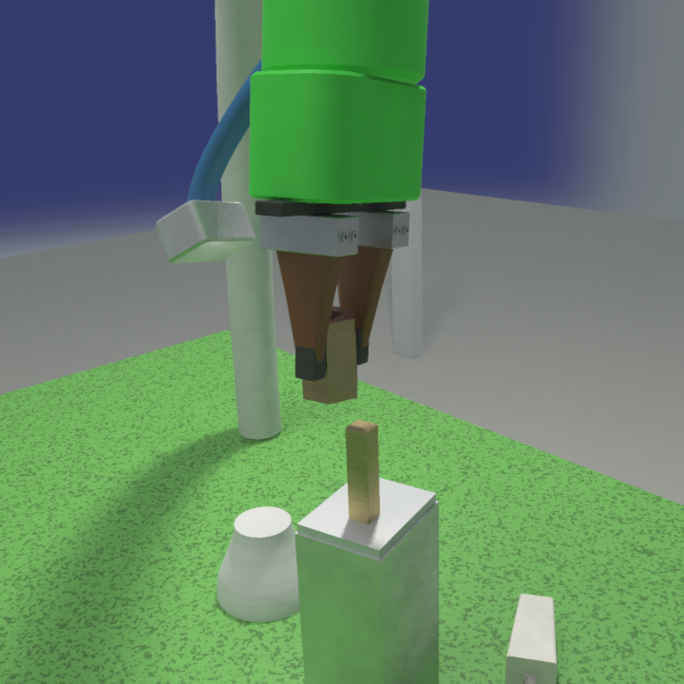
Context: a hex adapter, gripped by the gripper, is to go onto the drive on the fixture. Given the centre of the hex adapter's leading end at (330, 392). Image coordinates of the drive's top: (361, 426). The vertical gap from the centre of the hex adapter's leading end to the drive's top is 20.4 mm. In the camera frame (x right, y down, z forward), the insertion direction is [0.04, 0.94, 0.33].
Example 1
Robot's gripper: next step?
Shift the hex adapter 14.8 mm right and 2.0 mm away from the camera. Then push it straight on.
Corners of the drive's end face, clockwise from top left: (344, 428), (357, 419), (378, 424), (365, 433)
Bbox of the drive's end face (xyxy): [344, 419, 378, 433]
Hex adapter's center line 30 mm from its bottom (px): (328, 335)
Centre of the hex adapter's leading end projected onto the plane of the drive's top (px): (332, 429)
